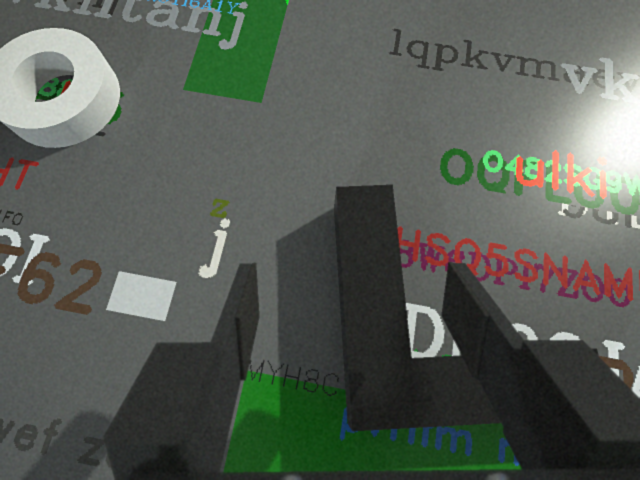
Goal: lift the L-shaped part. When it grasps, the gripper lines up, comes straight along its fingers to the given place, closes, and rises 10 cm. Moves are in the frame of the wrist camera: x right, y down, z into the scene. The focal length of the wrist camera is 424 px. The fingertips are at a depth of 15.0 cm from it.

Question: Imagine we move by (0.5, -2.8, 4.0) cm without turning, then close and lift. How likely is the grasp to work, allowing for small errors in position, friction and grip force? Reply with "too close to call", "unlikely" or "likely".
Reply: too close to call
